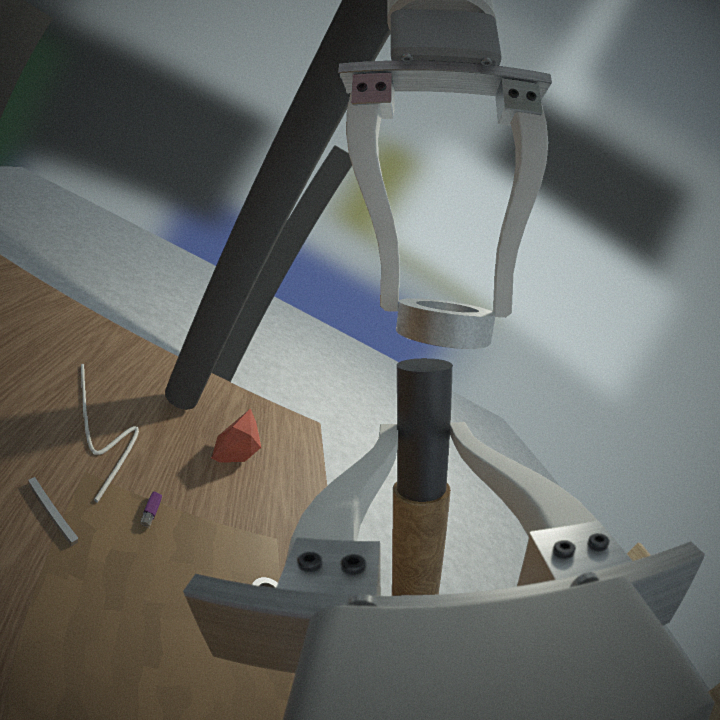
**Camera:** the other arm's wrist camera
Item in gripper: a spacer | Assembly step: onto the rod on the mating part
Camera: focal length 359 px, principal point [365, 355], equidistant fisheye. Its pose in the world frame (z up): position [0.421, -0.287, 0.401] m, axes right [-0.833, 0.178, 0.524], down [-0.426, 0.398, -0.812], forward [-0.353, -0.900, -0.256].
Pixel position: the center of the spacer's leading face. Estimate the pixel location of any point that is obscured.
[443, 335]

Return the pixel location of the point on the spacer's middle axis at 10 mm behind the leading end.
[446, 311]

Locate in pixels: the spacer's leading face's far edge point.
[442, 327]

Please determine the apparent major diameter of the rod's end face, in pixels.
56

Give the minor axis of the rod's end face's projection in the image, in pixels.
14

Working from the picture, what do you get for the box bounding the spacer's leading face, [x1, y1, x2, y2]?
[395, 325, 490, 349]

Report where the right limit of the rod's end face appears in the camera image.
[452, 364]

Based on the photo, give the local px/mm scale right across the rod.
2.5

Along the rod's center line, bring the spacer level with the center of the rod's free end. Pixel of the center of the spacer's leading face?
[443, 361]

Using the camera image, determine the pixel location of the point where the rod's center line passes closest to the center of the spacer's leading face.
[424, 337]

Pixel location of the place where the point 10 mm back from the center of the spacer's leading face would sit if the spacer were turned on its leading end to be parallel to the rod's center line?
[443, 311]

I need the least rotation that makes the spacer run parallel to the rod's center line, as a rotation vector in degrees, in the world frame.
[5, 6, -2]

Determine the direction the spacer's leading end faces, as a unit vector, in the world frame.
[-0.44, 0.11, -0.89]

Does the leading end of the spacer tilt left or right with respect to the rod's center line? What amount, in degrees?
7.4° left

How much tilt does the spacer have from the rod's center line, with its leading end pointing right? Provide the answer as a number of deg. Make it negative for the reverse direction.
-7.4

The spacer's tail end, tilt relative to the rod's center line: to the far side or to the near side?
near side

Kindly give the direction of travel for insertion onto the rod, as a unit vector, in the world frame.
[-0.52, 0.20, -0.83]

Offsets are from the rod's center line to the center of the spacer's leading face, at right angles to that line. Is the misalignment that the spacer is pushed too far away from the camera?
Yes

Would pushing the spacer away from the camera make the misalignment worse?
Yes
